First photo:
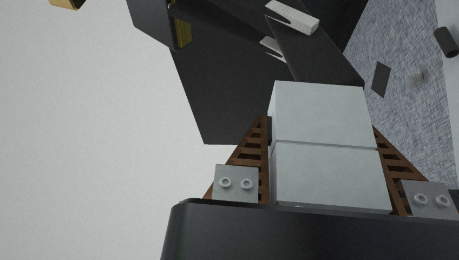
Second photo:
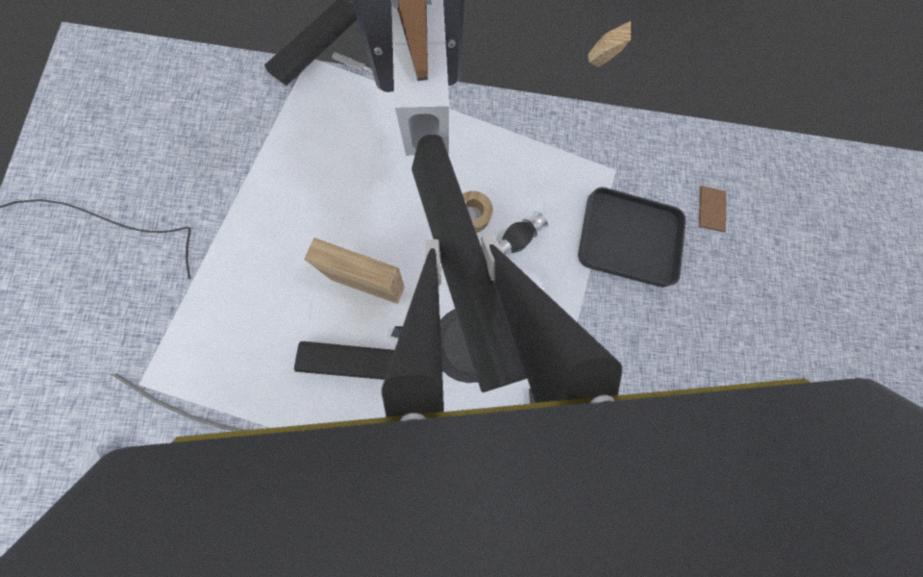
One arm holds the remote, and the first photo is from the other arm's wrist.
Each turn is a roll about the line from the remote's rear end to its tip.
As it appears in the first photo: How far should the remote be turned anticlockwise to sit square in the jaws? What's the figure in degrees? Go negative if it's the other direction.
-17
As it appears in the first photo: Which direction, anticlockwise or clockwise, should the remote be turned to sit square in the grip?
Clockwise
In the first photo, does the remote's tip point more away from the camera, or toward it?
Toward
